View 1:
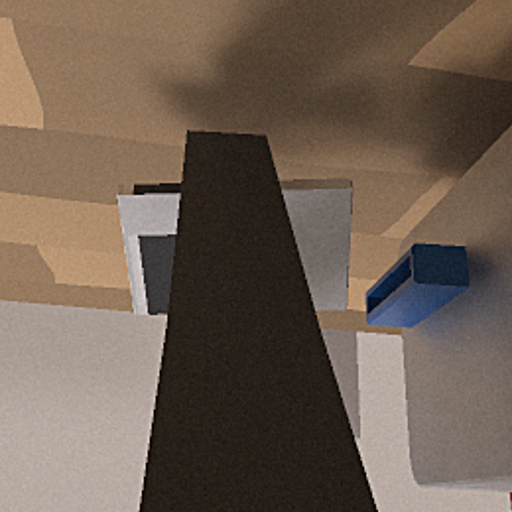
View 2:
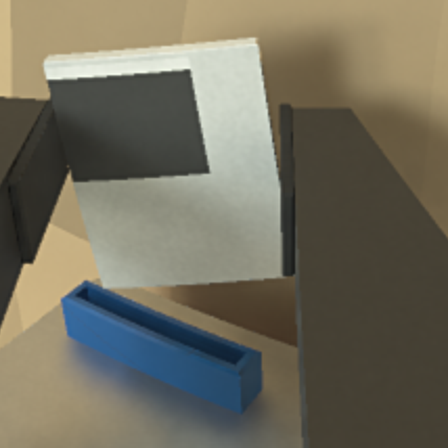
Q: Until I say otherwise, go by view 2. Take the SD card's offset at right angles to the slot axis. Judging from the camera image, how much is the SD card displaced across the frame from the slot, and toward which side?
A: 6 mm toward the right
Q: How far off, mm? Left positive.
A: -6 mm
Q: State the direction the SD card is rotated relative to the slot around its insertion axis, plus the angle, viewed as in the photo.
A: counterclockwise, 29°
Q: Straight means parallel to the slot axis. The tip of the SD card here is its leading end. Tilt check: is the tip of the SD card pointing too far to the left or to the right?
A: right
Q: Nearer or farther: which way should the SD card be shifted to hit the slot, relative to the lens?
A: Nearer
